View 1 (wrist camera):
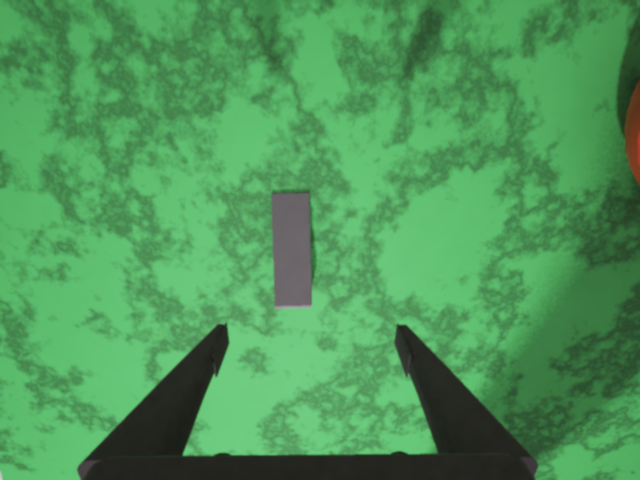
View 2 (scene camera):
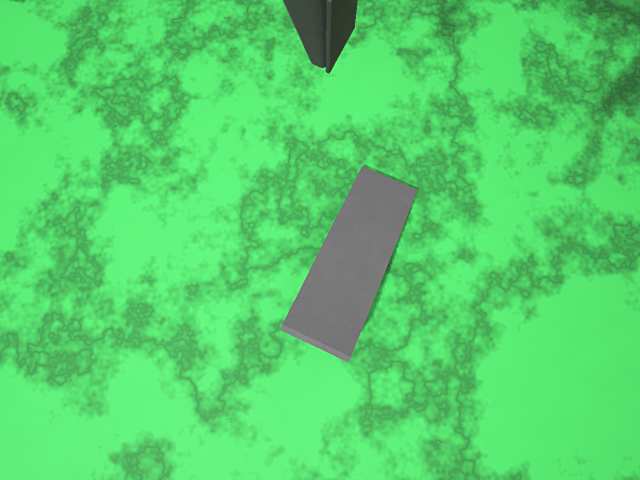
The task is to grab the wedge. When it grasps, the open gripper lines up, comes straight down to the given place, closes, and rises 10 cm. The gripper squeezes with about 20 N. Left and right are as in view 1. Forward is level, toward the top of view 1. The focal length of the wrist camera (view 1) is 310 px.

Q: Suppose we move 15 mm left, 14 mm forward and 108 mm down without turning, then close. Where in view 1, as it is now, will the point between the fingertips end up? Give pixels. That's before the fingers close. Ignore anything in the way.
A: (290, 211)

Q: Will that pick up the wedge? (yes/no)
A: yes

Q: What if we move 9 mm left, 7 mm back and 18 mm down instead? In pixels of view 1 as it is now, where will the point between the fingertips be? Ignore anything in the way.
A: (293, 317)
